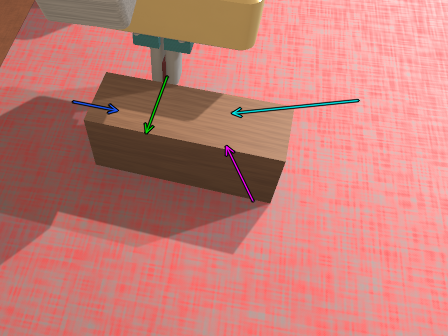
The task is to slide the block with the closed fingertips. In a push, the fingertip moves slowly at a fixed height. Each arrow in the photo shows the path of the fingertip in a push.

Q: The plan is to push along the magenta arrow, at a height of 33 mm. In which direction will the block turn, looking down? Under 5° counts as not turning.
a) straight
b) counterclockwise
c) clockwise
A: b
